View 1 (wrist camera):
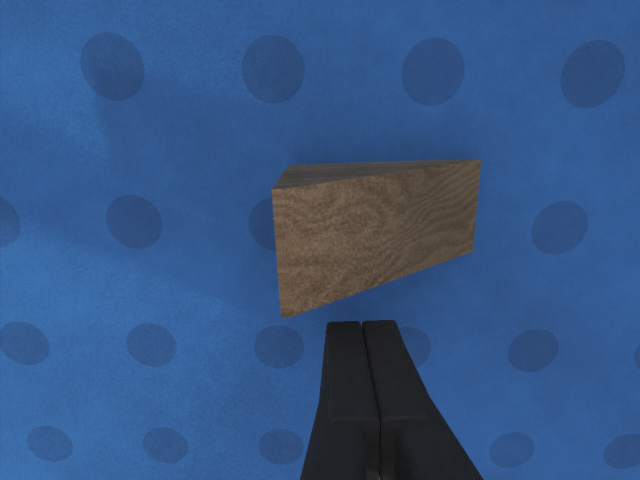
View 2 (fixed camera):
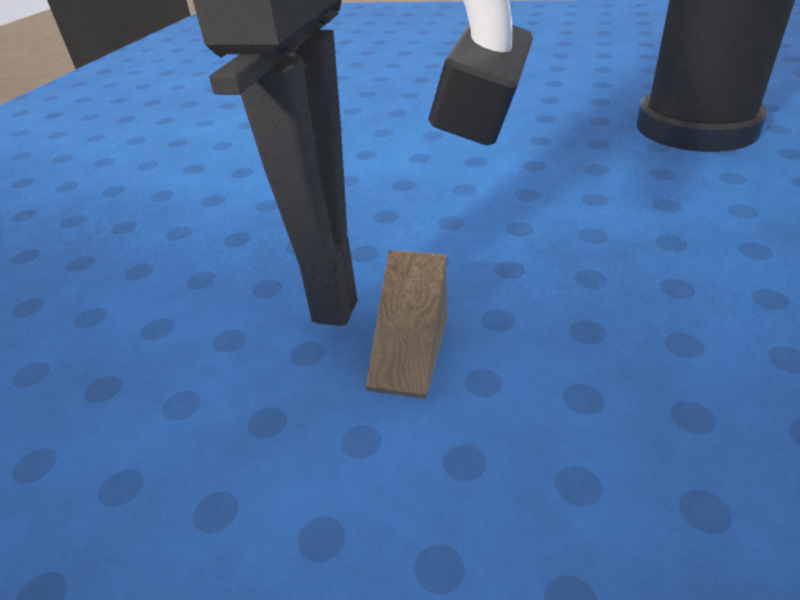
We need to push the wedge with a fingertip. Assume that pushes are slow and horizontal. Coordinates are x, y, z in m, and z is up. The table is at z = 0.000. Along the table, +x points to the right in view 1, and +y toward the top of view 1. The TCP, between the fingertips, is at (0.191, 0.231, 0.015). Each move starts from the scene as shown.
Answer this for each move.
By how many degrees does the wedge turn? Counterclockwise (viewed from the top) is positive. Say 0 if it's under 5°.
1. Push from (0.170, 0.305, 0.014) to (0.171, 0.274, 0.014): 26
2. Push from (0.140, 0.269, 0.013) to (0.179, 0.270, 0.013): 0
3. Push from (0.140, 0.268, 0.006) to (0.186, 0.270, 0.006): 0
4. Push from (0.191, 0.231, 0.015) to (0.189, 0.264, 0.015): 0
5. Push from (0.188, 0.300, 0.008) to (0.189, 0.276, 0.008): 0
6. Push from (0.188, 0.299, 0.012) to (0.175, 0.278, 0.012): 15
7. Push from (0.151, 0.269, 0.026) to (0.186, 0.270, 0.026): 0
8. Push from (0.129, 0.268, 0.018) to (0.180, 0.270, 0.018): 0
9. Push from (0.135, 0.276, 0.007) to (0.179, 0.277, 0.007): -6
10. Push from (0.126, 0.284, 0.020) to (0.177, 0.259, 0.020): 12
